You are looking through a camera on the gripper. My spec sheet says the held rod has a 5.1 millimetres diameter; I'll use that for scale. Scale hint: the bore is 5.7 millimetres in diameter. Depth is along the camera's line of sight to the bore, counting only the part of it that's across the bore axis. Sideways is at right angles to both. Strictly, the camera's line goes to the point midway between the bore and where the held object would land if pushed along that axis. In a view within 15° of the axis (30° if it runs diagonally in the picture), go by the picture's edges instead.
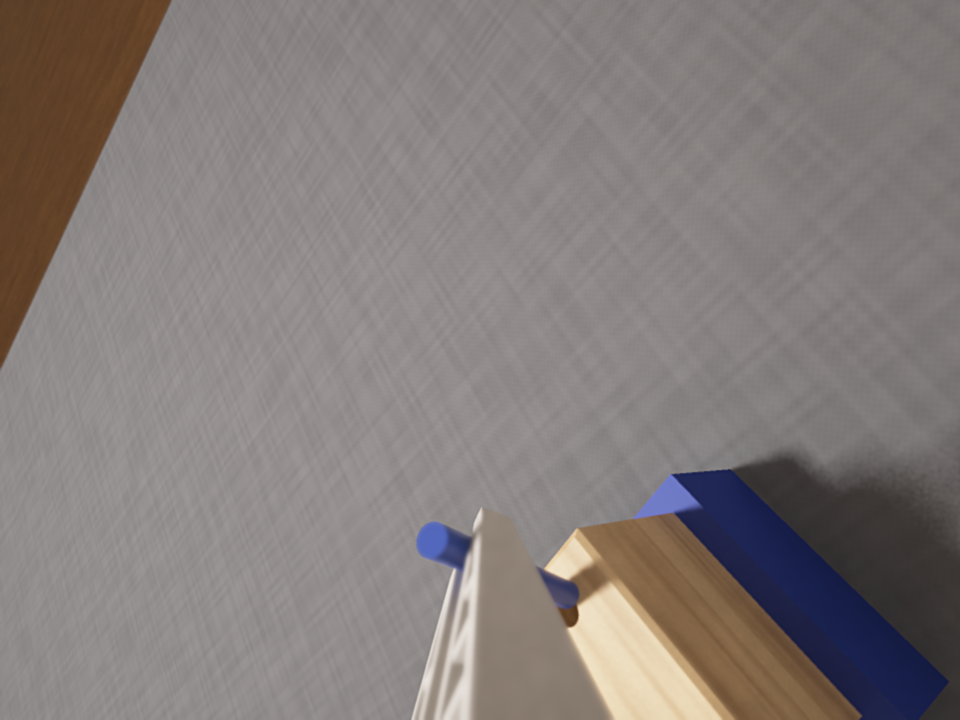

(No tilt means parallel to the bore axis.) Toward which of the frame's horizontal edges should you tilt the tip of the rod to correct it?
Toward the top edge
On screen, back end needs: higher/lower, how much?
Lower, 14°
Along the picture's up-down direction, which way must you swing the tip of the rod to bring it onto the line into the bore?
Upward
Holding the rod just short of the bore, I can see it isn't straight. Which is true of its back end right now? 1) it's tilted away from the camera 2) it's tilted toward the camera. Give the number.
2
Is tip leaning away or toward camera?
away
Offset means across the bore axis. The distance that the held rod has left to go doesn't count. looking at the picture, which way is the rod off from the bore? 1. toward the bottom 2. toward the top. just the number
2
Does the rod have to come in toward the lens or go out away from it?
out
